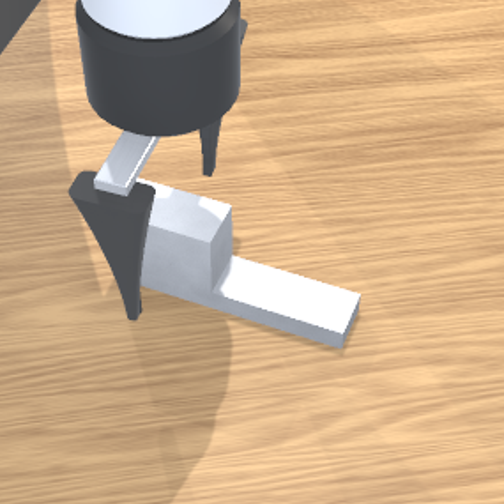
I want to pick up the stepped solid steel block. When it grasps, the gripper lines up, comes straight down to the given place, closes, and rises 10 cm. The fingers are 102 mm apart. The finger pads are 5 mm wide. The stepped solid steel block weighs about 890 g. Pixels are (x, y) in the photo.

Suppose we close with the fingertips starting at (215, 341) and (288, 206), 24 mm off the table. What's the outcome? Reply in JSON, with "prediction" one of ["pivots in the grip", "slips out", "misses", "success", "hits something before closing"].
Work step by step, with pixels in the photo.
Way in: clear.
Between the pads: nothing. They close 11 mm short of it.
Answer: {"prediction": "misses"}
